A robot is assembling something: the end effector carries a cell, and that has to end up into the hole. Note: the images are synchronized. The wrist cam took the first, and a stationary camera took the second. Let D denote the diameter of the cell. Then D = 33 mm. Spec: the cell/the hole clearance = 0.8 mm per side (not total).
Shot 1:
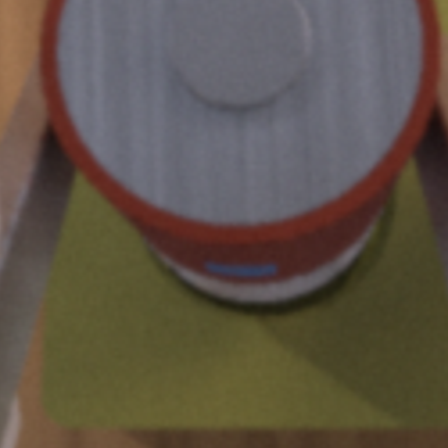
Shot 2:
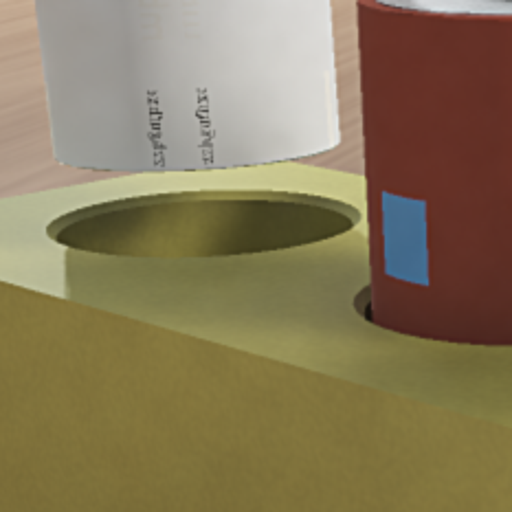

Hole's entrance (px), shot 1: [264, 189]
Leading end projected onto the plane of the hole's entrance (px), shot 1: [257, 185]
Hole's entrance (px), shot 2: [205, 221]
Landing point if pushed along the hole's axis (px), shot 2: [203, 219]
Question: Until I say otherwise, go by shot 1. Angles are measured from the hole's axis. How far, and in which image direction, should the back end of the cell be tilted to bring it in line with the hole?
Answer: 2° to the right
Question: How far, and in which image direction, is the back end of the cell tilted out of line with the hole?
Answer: 2° to the left
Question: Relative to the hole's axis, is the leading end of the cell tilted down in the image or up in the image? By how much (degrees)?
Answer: 0 deg
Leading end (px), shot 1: [258, 175]
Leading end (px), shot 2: [198, 150]
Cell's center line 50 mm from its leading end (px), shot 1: [244, 78]
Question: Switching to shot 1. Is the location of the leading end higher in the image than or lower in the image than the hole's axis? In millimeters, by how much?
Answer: Higher, 1 mm
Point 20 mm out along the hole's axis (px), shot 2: [191, 46]
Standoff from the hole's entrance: 8 mm
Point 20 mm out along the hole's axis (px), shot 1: [267, 163]
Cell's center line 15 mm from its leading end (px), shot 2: [185, 17]
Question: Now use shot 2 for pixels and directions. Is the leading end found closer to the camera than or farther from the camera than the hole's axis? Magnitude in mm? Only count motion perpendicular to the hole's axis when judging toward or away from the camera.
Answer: Farther, 1 mm
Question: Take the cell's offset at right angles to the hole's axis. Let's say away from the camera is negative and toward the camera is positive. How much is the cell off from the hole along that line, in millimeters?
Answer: -1 mm
